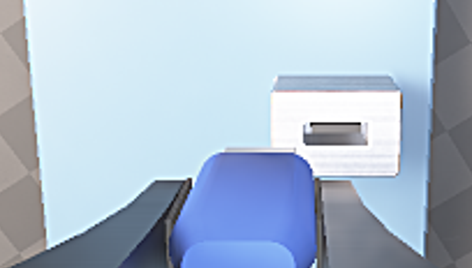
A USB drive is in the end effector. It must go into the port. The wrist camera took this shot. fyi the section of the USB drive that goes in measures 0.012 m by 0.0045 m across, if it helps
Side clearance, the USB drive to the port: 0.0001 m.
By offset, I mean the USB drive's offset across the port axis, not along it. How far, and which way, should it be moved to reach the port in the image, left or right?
13 mm right

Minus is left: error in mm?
-13 mm
